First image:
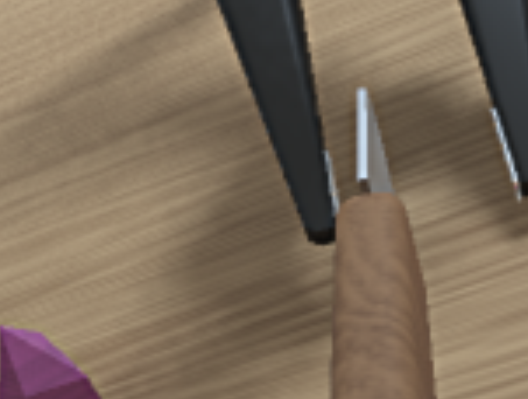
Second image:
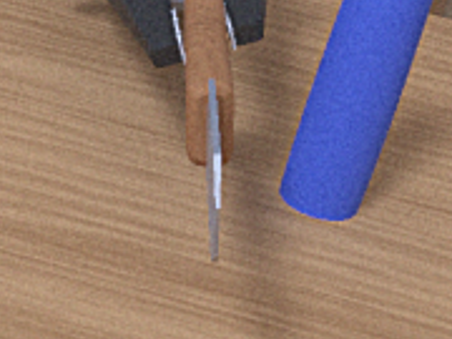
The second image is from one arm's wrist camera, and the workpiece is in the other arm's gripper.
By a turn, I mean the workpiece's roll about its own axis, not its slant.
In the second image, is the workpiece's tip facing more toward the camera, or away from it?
toward
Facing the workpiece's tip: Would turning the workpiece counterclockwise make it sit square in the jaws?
yes
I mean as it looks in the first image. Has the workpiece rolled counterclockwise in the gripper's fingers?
yes
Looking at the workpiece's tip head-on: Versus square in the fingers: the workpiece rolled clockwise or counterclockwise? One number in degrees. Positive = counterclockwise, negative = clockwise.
-14
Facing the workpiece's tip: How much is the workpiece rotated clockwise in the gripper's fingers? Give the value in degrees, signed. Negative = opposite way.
14
